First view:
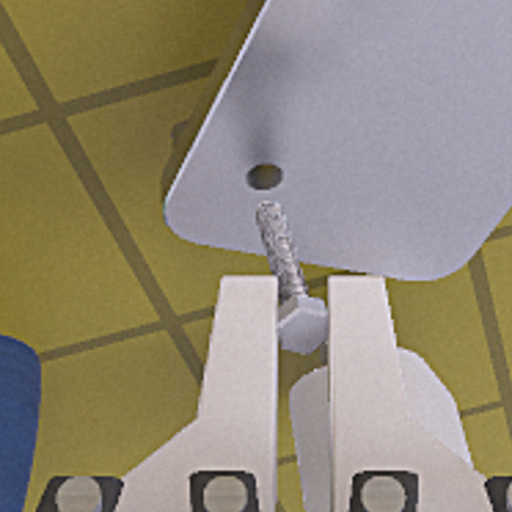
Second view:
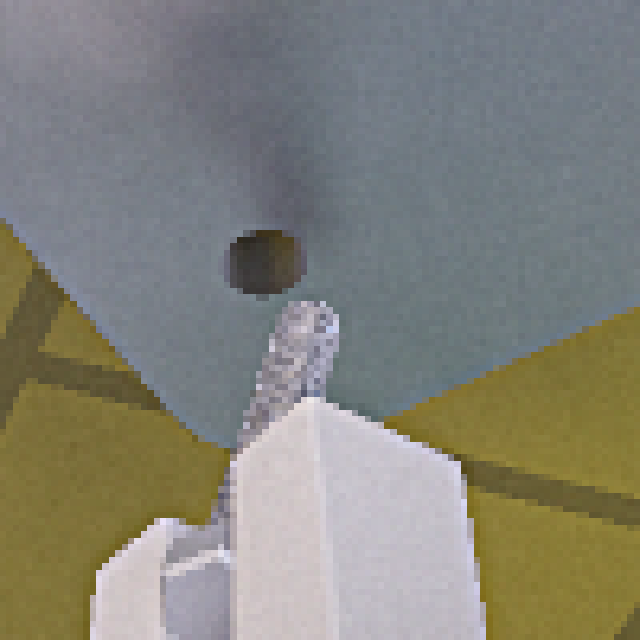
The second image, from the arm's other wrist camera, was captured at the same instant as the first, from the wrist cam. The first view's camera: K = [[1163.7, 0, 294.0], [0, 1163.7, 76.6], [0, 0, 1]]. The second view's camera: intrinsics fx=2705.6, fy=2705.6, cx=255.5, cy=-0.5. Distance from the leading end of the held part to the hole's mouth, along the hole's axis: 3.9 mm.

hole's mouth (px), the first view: (264, 177)
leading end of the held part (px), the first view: (268, 212)
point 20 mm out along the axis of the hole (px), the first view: (282, 288)
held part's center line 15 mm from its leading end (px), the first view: (285, 268)
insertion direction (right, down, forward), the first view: [-0.14, -0.66, 0.74]
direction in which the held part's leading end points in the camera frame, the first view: [-0.17, -0.39, 0.91]
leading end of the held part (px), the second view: (310, 326)
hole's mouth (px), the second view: (264, 263)
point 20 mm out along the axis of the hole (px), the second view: (284, 501)
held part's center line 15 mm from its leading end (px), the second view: (267, 459)
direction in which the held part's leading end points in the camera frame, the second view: [0.18, -0.39, 0.90]
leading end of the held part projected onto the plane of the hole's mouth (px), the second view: (305, 284)
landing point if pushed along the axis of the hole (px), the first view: (265, 192)
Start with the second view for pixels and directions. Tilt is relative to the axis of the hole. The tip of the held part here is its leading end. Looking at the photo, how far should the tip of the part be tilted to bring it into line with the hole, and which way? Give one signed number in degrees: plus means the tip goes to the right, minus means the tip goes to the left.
-12°
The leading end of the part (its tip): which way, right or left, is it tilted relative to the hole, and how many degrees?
Right, 12°
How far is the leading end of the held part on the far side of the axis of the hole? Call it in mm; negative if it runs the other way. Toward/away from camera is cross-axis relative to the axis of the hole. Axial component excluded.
2.0
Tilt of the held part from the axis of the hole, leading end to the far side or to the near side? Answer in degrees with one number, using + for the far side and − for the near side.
14
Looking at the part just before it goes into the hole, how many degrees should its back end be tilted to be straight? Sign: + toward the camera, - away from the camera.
-14°
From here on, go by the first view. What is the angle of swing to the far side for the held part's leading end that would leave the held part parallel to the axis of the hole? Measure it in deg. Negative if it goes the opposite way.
-18
